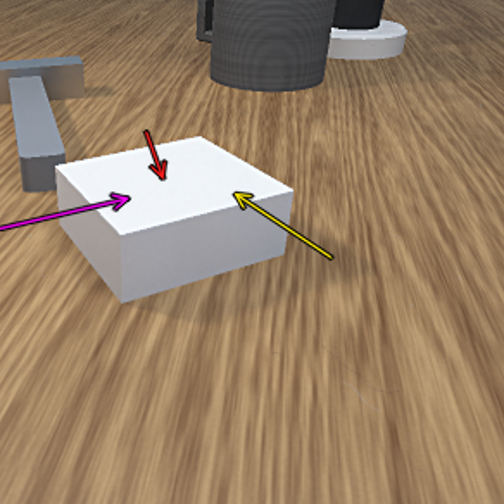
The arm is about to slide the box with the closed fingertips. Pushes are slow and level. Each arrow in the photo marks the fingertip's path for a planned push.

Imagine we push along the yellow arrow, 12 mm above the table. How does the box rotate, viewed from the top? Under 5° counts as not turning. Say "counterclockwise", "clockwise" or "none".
counterclockwise

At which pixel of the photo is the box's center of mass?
(166, 208)

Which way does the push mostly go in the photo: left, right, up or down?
left
